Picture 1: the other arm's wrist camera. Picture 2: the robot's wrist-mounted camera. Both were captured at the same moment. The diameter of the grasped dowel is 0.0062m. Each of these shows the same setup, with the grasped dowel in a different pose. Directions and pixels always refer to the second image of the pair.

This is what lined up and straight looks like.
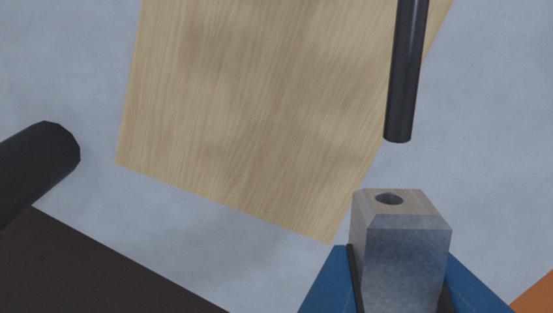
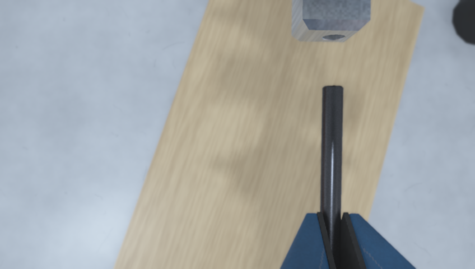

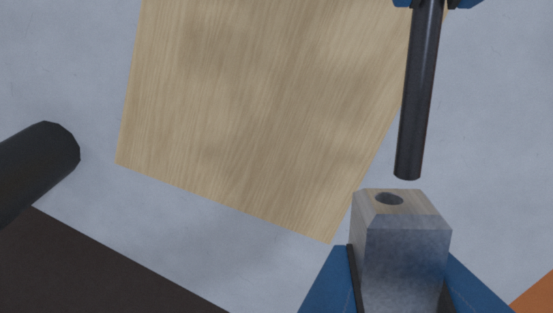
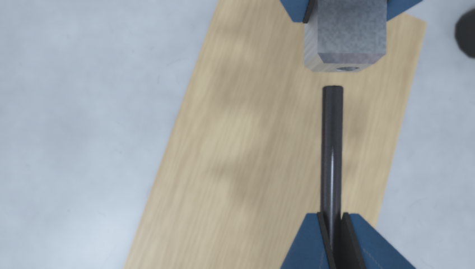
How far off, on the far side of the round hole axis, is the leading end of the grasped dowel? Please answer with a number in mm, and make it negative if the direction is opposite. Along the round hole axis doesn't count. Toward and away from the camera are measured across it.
0.4

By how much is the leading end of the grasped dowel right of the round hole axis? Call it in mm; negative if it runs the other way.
-4.2
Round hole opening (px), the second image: [347, 69]
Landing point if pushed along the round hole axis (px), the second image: [332, 69]
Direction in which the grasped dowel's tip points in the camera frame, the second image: [0.01, -1.00, -0.02]

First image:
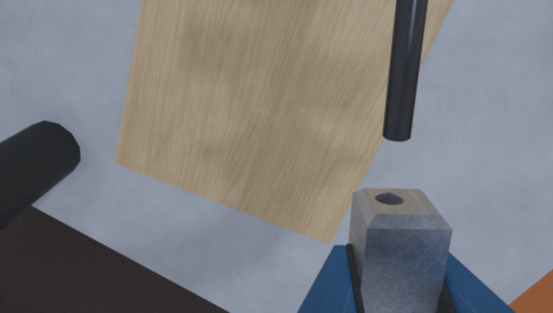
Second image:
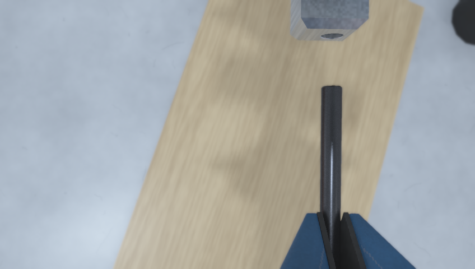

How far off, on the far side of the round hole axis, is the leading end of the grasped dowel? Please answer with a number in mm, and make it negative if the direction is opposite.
0.0

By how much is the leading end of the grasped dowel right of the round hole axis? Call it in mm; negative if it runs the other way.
0.1
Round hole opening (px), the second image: [332, 36]
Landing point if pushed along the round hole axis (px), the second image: [332, 36]
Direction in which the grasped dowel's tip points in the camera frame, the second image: [0.01, -1.00, -0.02]
